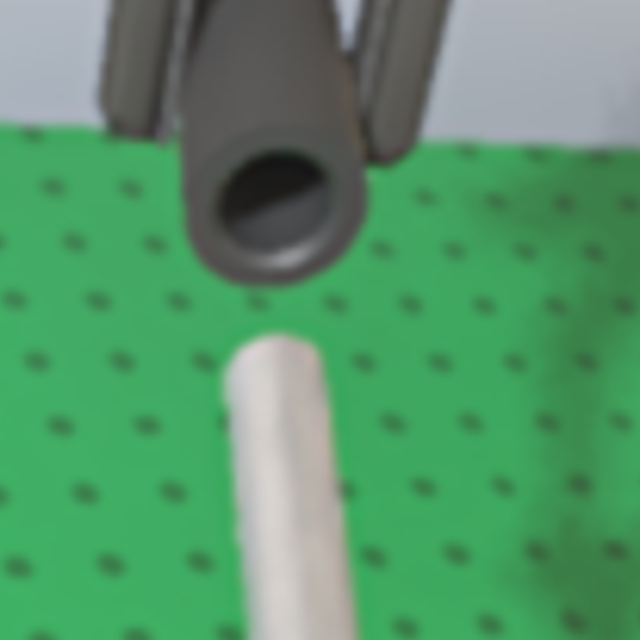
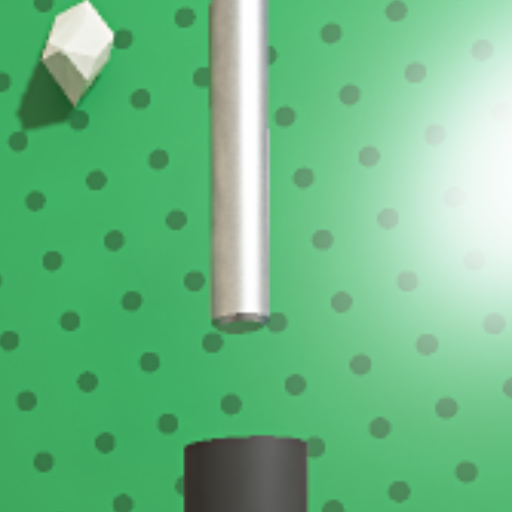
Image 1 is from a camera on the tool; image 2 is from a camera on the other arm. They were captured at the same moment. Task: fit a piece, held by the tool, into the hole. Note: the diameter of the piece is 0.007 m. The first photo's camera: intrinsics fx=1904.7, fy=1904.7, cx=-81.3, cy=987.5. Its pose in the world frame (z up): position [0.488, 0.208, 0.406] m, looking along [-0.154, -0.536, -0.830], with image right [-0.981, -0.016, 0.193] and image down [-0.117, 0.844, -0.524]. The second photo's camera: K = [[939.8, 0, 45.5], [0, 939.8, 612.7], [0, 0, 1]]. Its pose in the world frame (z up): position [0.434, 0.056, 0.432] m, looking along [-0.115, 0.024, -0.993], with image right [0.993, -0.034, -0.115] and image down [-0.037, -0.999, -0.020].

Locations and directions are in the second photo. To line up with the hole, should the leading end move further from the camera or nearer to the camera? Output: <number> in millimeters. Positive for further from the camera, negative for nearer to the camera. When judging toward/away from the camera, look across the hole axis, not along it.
-3.6
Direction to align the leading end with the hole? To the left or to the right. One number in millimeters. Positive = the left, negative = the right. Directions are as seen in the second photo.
-0.4
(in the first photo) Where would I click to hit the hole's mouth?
(276, 209)
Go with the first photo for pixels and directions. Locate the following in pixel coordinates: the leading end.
(273, 371)
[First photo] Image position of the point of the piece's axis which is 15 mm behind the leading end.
(288, 507)
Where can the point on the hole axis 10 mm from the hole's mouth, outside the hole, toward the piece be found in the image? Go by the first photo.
(285, 288)
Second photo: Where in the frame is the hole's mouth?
(244, 446)
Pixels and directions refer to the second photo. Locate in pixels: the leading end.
(240, 327)
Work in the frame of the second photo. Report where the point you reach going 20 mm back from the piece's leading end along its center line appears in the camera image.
(239, 160)
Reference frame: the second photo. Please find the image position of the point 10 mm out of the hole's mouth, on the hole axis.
(243, 360)
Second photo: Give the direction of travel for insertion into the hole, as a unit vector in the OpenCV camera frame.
[0.01, 1.00, 0.02]
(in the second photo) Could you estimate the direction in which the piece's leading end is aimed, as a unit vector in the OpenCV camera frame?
[0.01, 1.00, 0.02]
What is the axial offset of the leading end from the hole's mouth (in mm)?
14.9
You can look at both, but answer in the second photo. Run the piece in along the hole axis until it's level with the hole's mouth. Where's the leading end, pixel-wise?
(241, 451)
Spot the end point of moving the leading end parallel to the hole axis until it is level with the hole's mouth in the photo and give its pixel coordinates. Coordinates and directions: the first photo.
(260, 251)
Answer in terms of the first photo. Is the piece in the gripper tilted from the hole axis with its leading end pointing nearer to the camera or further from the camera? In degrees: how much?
0°
